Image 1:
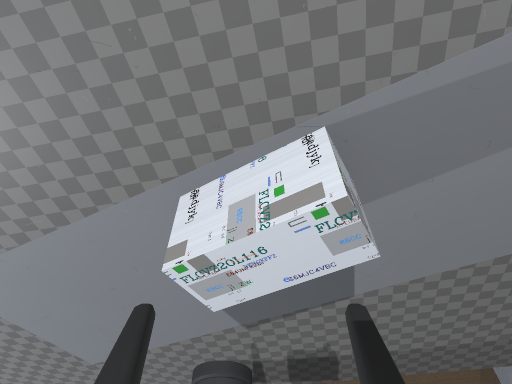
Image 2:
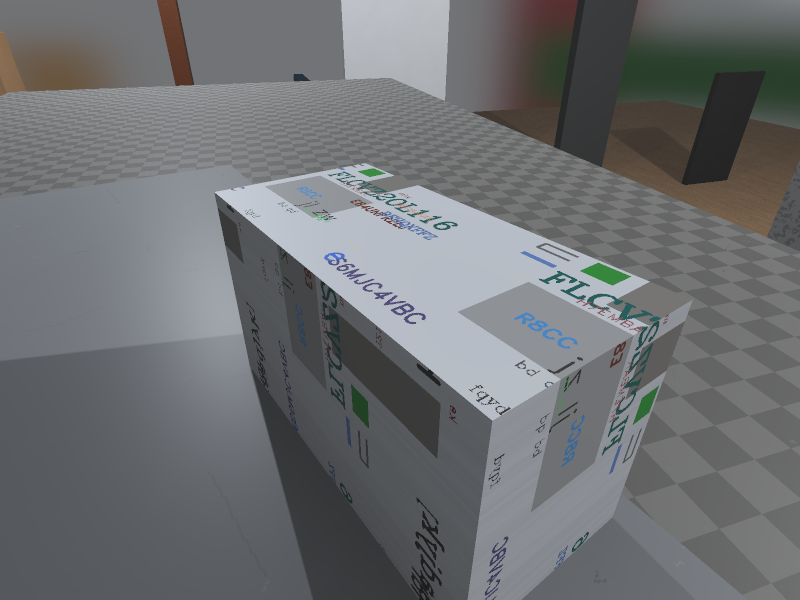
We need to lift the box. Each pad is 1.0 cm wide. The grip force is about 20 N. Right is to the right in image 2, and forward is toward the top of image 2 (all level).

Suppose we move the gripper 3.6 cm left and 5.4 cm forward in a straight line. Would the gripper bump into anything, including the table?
No.
